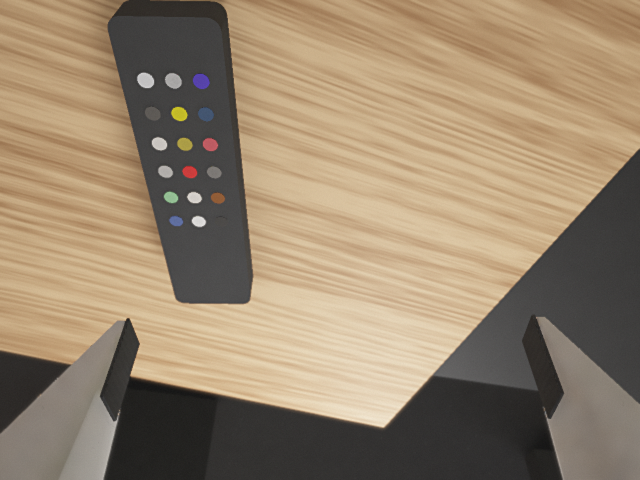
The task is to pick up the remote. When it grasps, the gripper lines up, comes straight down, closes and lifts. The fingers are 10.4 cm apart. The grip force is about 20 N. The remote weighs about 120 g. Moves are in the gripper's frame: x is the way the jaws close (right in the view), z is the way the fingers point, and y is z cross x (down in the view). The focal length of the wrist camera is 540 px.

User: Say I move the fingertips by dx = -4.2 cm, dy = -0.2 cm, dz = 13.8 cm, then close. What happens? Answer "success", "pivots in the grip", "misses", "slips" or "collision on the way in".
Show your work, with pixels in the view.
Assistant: Open fingertips: (119, 86) and (348, 83)
Their height above the table: 1.0 cm
Way in: clear.
The fingers overlap it by 0.9 cm from their tips.
Width at the pads: 4.9 cm
Once gripped, the pads press on it about 10° from head-on.
Weight: about 120 g
Center of mass: (196, 180), 5.4 cm horizontally from the middle of where it's gripped
The pads can hold that.
Answer: success

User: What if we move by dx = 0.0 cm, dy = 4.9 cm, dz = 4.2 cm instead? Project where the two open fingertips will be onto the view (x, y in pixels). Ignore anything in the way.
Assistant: (194, 322) and (465, 319)

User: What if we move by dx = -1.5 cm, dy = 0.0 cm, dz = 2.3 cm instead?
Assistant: (106, 270) and (455, 266)

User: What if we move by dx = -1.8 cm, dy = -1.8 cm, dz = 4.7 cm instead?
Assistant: (101, 172) and (439, 168)

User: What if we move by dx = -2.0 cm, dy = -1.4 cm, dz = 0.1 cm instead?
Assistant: (46, 294) and (459, 290)
